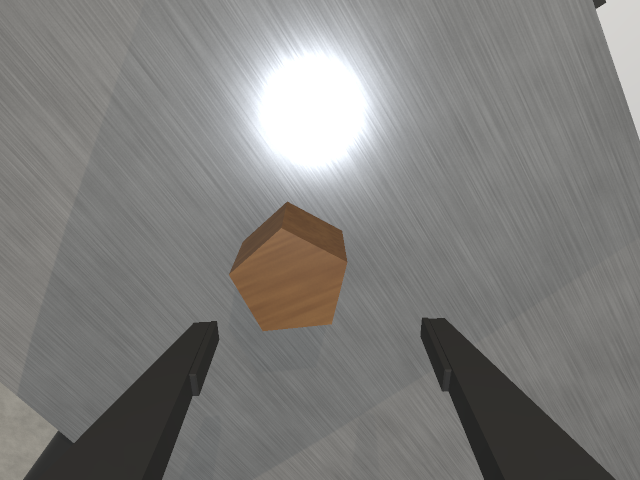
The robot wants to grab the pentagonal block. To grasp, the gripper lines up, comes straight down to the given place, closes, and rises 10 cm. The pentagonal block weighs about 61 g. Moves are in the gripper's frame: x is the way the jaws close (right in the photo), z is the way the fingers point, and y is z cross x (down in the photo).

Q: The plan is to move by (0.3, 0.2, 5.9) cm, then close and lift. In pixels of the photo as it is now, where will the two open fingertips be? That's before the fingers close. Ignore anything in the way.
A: (248, 269) and (400, 266)

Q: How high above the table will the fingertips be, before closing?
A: 3.0 cm

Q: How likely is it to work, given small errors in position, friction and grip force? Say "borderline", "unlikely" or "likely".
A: unlikely

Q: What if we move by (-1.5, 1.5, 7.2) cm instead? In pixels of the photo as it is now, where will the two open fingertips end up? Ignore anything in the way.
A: (221, 281) and (362, 278)

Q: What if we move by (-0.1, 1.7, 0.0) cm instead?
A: (221, 365) and (416, 361)

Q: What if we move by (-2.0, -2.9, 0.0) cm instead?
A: (157, 266) and (373, 262)

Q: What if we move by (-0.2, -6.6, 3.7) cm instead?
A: (215, 148) and (406, 145)
